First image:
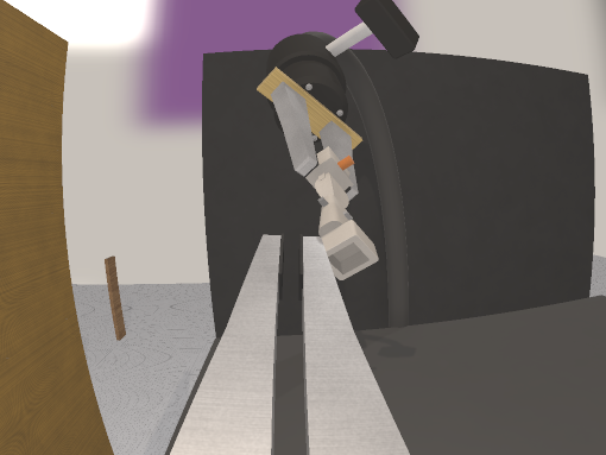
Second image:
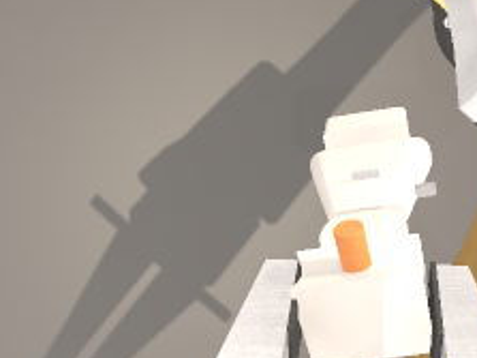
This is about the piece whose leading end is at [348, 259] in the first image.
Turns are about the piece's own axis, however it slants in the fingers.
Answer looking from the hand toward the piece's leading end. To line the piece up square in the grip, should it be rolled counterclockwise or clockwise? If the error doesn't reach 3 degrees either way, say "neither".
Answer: Clockwise
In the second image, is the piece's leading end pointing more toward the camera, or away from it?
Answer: Away
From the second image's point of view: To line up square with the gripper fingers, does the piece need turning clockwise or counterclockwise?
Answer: Clockwise
